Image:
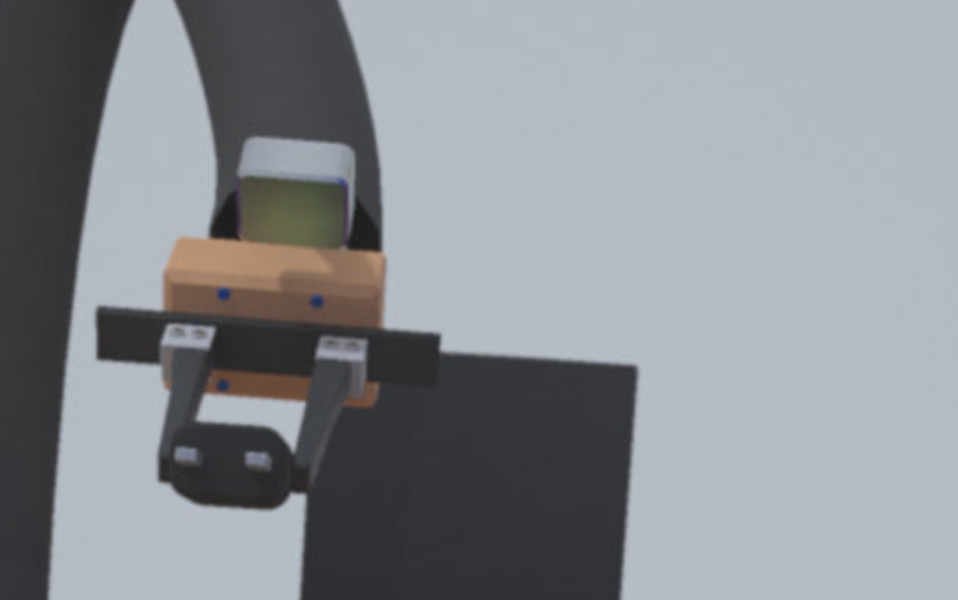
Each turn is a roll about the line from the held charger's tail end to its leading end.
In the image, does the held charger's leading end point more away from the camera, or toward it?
toward
